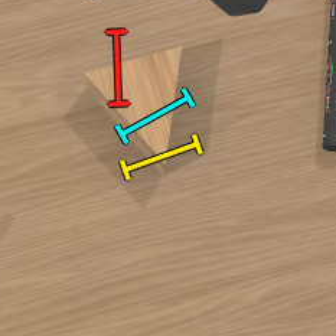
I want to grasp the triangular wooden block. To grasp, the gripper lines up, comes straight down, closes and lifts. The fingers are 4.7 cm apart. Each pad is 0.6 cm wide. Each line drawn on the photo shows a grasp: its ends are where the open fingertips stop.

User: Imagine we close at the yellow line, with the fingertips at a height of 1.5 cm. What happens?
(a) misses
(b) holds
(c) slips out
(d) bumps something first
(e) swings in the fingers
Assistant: b
